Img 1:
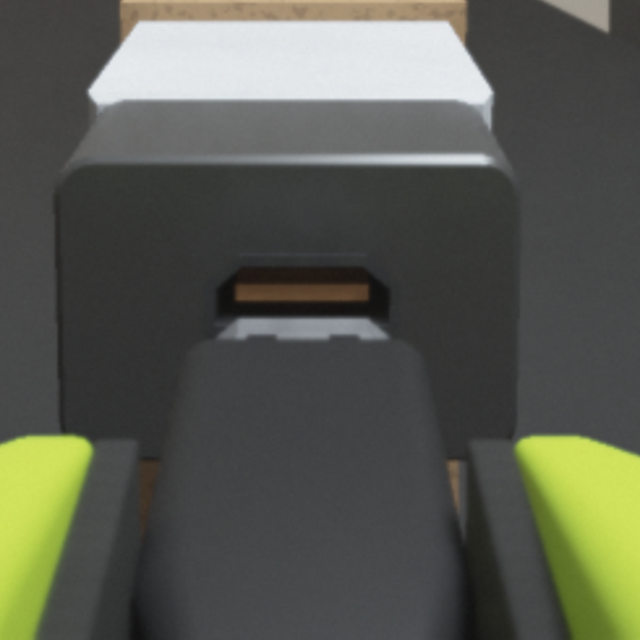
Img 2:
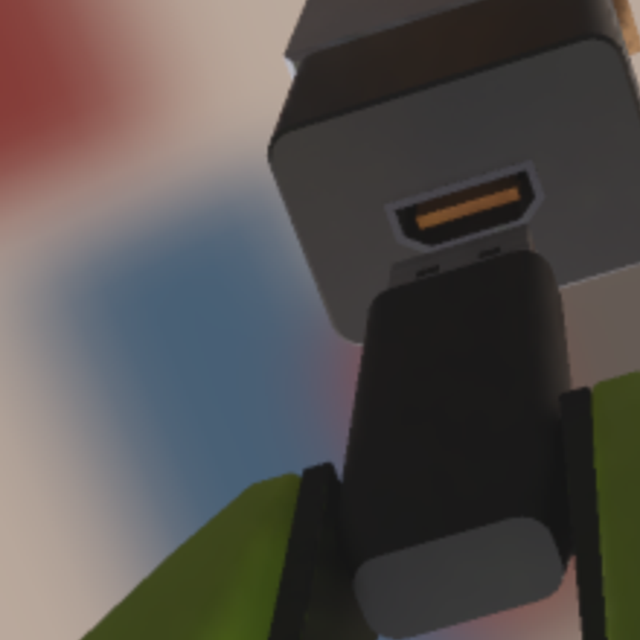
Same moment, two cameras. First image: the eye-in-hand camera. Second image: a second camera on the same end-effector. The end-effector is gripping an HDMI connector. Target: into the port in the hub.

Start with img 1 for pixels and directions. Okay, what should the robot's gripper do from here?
It's lined up and straight, so push it straight in.
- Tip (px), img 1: (303, 345)
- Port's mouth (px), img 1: (302, 295)
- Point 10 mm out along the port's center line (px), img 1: (302, 337)
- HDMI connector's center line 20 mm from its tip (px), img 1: (303, 460)
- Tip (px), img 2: (466, 262)
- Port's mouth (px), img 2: (467, 211)
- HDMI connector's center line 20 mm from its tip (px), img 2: (463, 370)
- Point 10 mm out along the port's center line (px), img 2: (467, 254)
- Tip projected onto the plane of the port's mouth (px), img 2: (467, 211)
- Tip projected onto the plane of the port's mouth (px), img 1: (303, 296)
